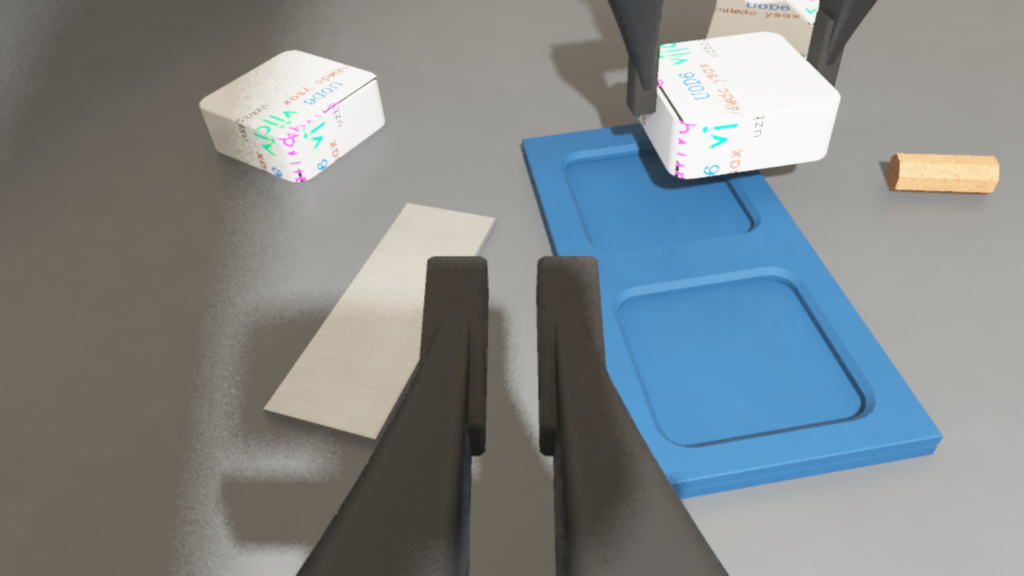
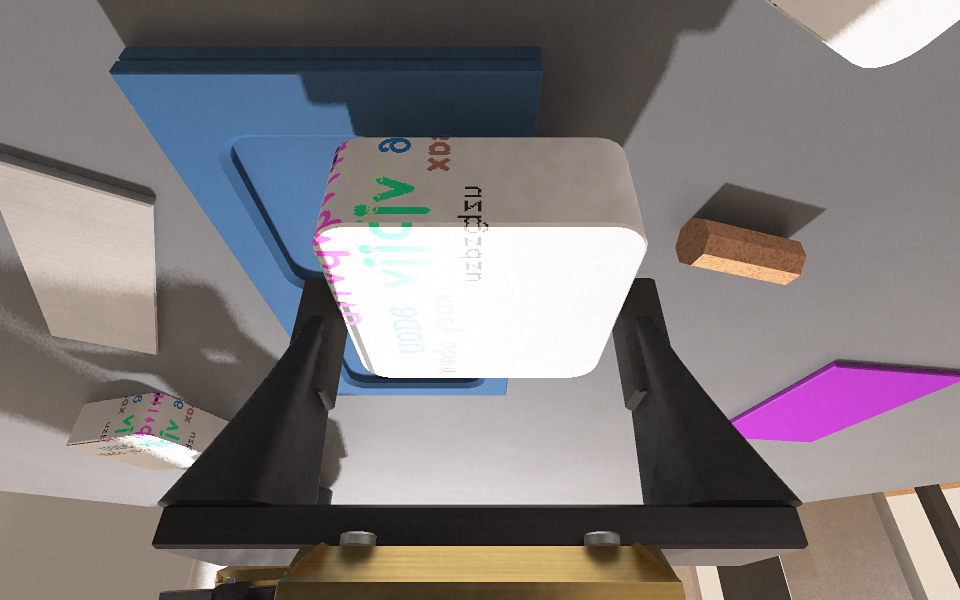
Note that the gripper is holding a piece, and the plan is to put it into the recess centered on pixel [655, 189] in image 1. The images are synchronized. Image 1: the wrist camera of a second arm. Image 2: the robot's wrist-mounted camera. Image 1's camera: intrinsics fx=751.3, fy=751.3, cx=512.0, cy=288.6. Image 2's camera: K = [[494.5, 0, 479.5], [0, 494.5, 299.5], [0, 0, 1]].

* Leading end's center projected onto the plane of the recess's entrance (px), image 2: (479, 195)

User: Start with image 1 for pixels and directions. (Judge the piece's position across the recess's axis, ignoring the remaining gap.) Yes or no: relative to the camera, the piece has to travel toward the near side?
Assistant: Yes

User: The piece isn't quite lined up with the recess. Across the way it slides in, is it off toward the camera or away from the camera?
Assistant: away
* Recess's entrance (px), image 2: (372, 229)
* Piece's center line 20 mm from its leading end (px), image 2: (480, 309)

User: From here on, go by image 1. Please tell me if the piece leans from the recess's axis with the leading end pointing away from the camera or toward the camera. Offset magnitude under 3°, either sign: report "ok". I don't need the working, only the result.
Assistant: ok

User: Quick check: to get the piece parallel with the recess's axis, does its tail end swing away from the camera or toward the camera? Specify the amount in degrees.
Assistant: Toward, 1°
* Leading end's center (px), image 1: (723, 128)
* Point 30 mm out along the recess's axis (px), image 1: (661, 119)

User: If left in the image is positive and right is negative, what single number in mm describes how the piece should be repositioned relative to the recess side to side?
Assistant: +22.0 mm

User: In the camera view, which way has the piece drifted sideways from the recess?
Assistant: To the right
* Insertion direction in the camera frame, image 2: [0.00, -0.84, 0.54]
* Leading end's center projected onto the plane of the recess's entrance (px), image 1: (718, 159)
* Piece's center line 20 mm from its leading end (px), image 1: (730, 79)
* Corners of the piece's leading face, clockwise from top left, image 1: (628, 101), (766, 82), (833, 158), (673, 182)
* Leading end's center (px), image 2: (480, 238)
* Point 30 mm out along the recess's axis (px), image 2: (357, 325)

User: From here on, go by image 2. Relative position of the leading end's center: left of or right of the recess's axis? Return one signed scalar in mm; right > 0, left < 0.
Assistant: 27.0

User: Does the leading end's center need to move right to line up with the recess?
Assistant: No
